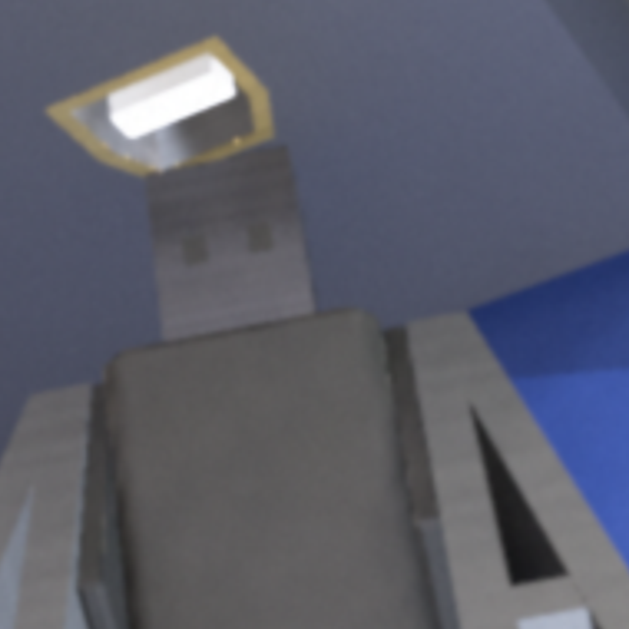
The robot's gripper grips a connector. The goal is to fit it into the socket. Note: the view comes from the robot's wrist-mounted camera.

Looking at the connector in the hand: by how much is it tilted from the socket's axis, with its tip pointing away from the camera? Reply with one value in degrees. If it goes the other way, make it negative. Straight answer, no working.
0
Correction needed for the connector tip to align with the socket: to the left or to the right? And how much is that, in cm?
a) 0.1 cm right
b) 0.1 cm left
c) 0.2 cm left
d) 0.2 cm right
c
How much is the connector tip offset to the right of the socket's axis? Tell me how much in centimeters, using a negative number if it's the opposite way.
0.2
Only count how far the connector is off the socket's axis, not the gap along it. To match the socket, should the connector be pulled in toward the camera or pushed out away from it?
Pulled in
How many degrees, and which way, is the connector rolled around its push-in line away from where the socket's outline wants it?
18° clockwise.
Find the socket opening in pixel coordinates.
x=174, y=117
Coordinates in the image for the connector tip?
x=226, y=192
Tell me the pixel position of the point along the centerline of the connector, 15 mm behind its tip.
x=260, y=429
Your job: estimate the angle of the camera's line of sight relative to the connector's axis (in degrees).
56
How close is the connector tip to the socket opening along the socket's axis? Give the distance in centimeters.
0.1 cm
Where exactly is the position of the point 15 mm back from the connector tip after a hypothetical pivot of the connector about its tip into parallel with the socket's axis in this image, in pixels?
x=260, y=429
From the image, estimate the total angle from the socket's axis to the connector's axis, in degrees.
0
